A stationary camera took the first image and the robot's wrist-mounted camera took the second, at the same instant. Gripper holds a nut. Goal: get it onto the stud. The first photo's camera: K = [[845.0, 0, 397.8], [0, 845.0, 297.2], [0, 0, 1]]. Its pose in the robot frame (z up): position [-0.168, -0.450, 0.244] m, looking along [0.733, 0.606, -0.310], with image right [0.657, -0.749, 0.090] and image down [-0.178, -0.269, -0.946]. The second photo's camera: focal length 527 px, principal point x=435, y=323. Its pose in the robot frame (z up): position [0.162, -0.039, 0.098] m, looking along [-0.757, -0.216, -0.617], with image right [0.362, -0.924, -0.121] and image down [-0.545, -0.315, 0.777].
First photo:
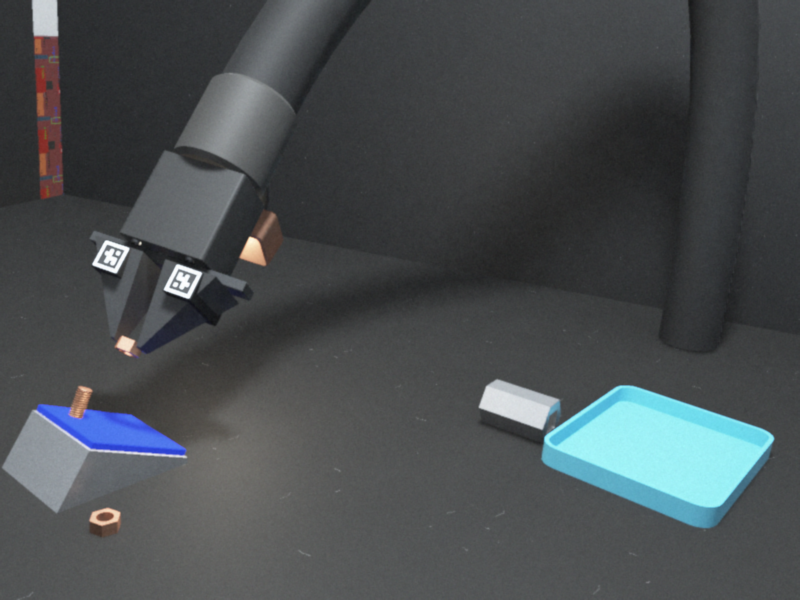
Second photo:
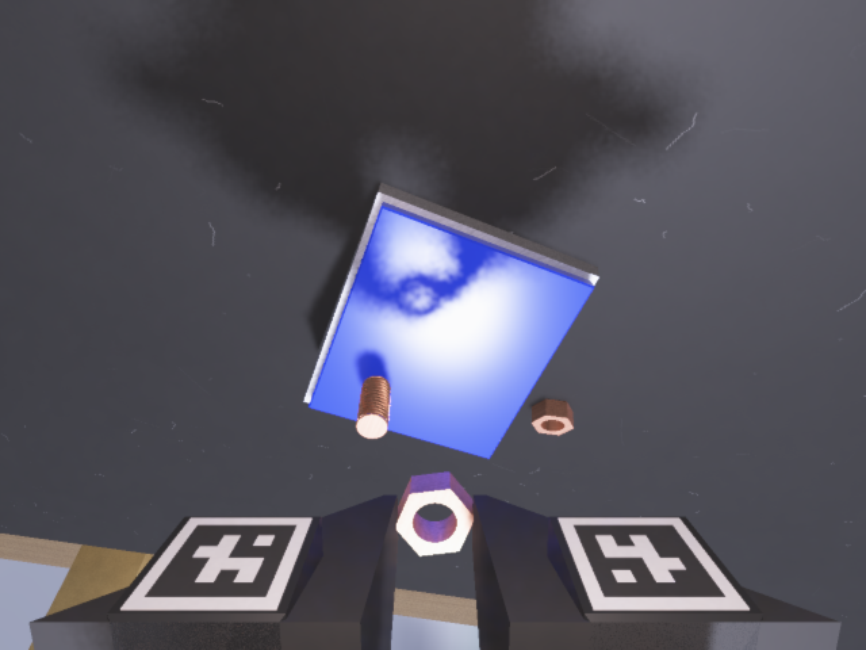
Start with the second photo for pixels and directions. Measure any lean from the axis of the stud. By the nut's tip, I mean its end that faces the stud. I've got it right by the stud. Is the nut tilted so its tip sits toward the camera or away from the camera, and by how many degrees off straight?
Tip away from the camera, 17°

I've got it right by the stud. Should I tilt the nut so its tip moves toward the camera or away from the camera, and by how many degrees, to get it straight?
Tip toward the camera, 17°

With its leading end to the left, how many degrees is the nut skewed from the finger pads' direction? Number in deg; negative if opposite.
0

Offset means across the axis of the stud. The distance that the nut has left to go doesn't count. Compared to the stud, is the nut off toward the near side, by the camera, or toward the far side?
Toward the near side, 3.8 mm.

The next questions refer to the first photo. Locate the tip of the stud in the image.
x=85, y=388

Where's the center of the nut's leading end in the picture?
x=126, y=353

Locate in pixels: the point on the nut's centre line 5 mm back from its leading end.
x=130, y=344

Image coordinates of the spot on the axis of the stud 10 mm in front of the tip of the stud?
x=91, y=371

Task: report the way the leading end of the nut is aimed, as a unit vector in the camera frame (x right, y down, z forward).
[-0.37, 0.88, -0.30]

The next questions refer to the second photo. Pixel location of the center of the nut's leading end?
x=434, y=502

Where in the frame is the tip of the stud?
x=371, y=427

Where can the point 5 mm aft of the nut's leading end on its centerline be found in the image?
x=434, y=517

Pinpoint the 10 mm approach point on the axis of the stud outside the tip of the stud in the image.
x=368, y=456

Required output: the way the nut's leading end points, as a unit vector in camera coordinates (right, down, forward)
[0.00, -0.22, 0.98]

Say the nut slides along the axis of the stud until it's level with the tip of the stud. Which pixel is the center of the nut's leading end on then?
x=431, y=416

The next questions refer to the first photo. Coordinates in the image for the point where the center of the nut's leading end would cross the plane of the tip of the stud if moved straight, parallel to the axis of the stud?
x=110, y=398
